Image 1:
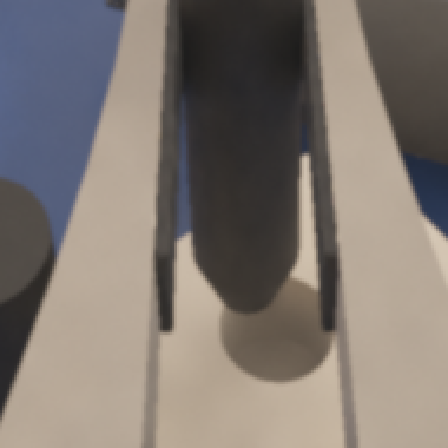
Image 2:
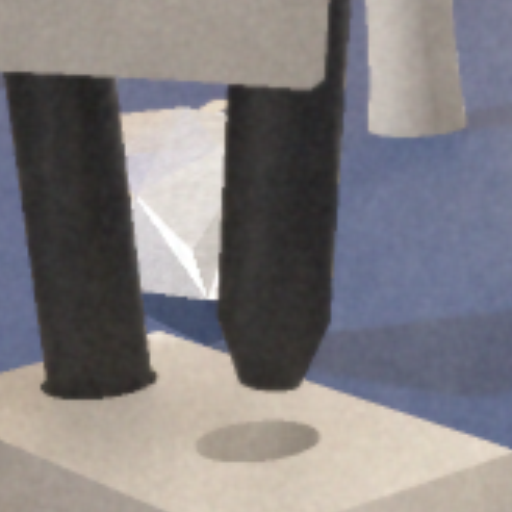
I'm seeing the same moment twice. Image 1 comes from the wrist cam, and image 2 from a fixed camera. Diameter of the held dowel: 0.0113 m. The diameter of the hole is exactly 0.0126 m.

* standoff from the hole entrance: 5.0 mm
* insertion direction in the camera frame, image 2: [0.04, 0.93, 0.38]
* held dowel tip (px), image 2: [269, 382]
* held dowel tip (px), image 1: [246, 289]
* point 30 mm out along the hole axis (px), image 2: [227, 143]
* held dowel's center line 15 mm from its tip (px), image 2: [278, 236]
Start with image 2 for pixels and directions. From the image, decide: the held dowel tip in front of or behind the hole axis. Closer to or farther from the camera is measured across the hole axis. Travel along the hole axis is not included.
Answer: behind
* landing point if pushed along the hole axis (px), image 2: [274, 429]
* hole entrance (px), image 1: [276, 326]
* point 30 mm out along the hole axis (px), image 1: [281, 166]
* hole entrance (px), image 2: [257, 441]
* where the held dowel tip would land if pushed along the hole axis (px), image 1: [246, 313]
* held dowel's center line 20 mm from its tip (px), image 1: [243, 158]
